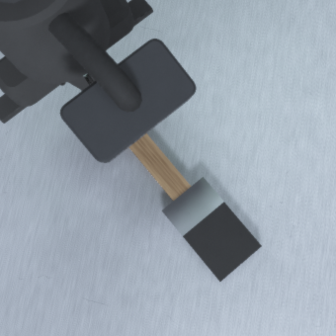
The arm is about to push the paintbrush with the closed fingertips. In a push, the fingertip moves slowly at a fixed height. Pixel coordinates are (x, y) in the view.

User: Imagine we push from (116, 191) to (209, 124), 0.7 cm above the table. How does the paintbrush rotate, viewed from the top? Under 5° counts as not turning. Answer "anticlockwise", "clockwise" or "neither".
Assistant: clockwise
